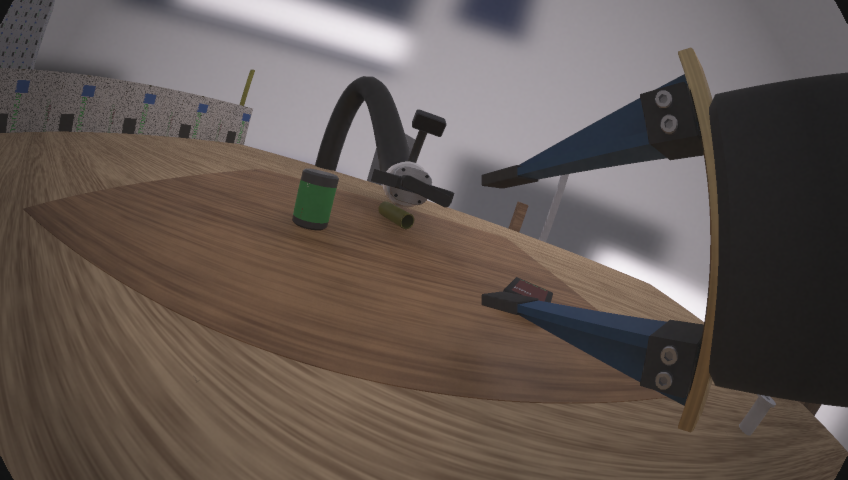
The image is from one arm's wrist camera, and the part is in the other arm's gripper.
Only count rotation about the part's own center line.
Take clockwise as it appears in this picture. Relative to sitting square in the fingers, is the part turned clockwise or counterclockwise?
clockwise
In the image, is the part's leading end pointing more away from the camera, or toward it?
toward
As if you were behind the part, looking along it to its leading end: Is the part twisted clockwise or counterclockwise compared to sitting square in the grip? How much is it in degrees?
11 degrees counterclockwise
